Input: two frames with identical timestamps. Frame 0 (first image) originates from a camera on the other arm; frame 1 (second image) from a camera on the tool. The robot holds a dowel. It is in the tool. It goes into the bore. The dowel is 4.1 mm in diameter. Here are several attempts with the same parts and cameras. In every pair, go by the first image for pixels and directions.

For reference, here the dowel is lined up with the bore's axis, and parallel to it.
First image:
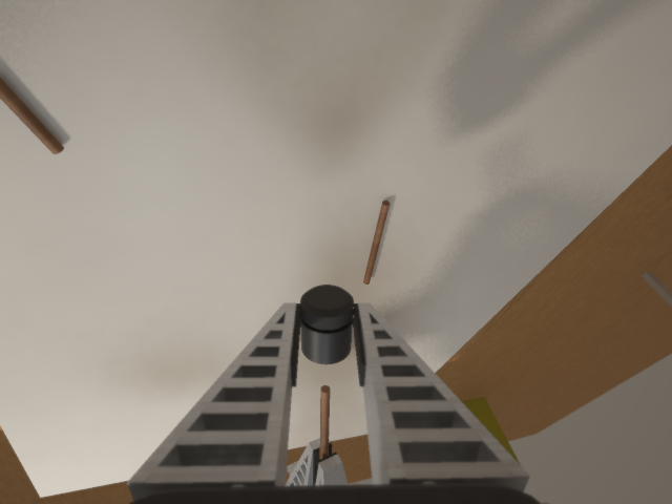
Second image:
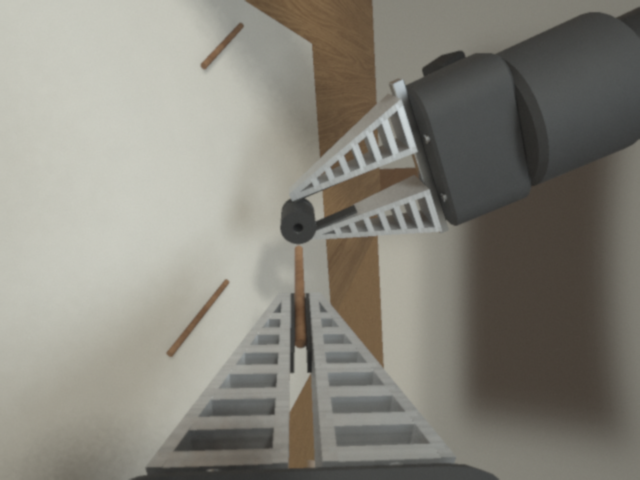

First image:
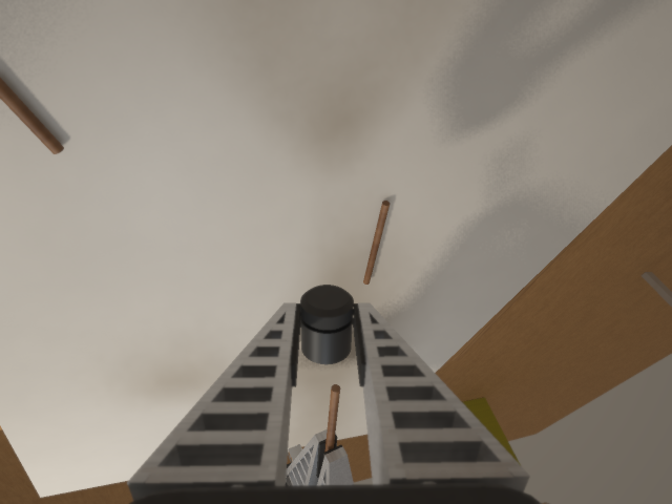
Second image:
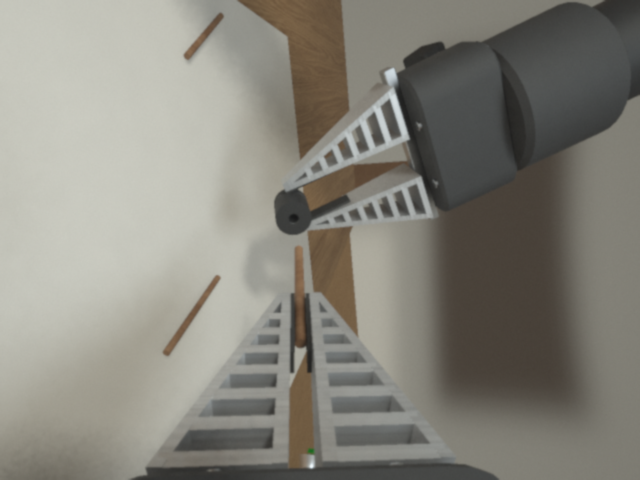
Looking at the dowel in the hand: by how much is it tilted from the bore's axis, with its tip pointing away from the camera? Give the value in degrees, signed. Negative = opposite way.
-4.2
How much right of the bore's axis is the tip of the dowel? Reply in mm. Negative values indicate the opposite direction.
4
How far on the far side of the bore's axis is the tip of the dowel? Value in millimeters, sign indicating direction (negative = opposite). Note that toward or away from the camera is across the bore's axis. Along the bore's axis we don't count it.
2
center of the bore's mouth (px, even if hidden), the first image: (326, 346)

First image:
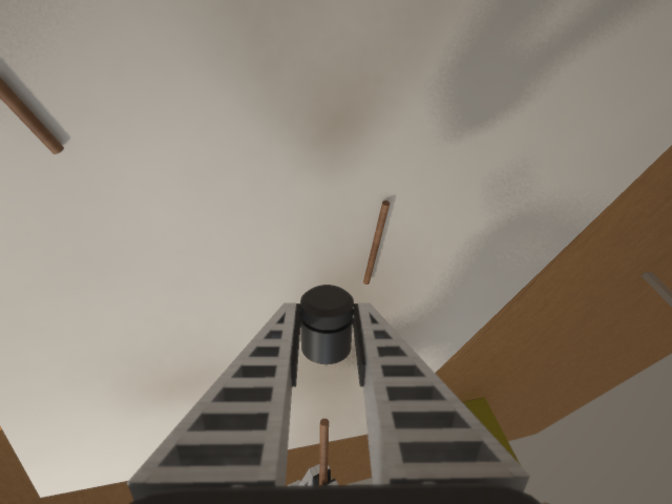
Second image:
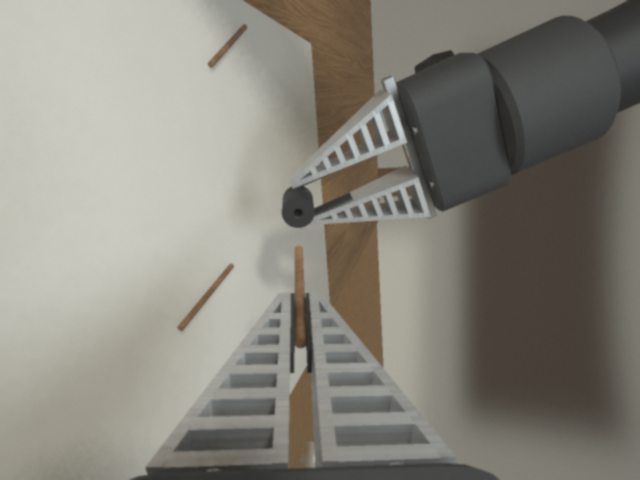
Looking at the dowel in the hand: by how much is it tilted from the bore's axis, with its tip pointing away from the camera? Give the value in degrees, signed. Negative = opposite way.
0.0
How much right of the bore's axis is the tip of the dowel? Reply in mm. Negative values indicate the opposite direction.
0
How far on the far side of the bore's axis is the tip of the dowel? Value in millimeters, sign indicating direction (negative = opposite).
0
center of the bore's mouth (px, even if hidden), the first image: (326, 346)

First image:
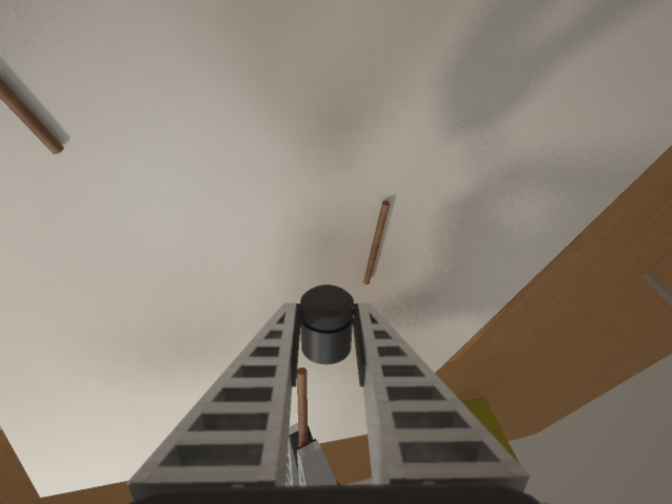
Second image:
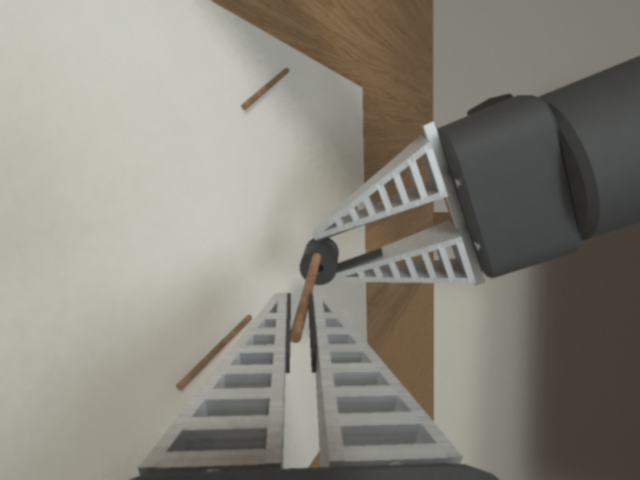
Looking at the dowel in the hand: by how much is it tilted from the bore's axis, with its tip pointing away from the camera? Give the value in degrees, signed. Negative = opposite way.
0.0
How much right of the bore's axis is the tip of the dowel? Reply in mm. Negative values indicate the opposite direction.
-10
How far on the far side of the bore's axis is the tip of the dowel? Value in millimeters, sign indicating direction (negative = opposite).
-4
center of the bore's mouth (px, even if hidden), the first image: (326, 346)

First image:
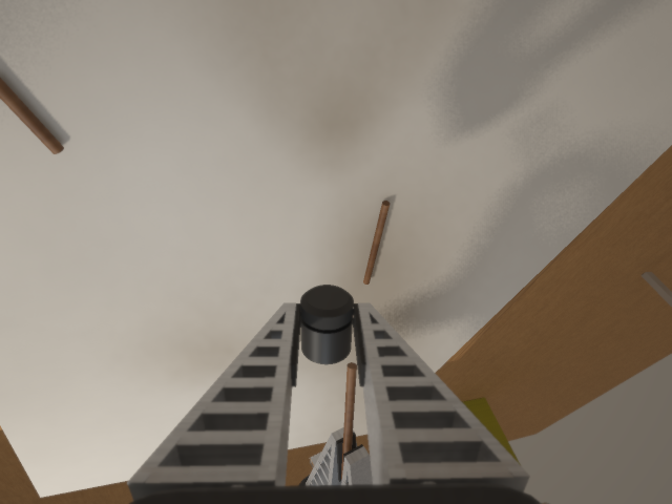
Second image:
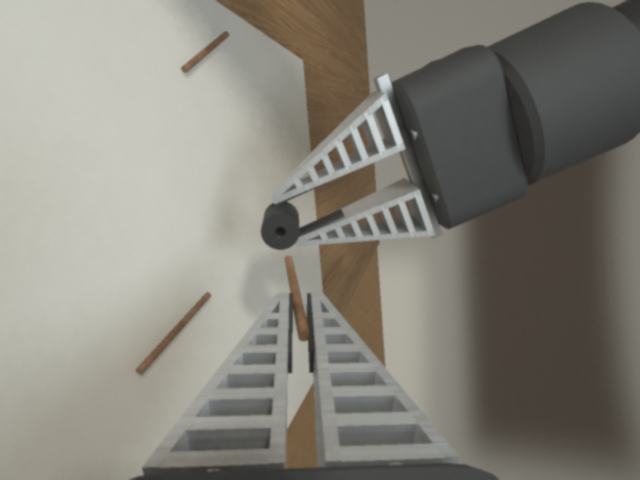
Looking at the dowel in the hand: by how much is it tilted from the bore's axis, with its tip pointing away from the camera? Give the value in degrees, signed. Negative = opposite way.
6.2
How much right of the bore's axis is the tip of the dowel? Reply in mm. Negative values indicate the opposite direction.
11
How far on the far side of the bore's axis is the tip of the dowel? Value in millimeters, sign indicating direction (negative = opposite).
1
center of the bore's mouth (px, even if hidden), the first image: (326, 346)

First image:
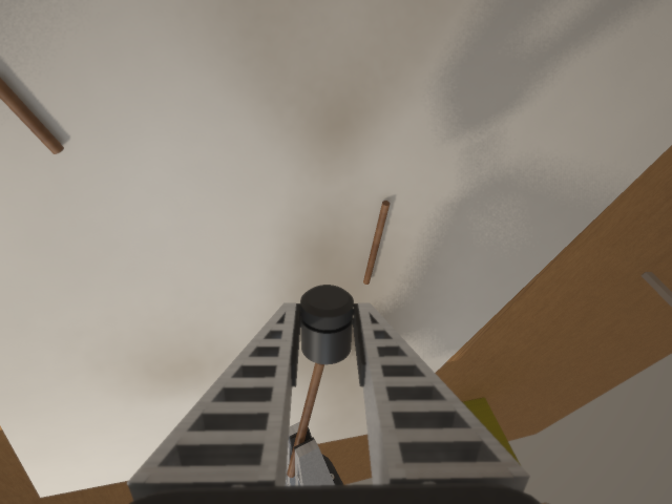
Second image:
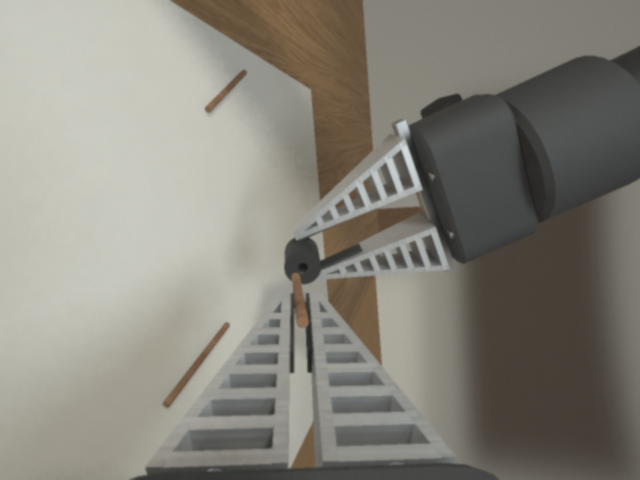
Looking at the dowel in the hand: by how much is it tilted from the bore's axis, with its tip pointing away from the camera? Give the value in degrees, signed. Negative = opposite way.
7.1
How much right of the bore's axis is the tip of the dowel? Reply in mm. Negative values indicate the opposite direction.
-2
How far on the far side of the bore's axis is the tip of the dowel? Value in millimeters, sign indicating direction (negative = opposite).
3
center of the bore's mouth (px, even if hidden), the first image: (326, 346)
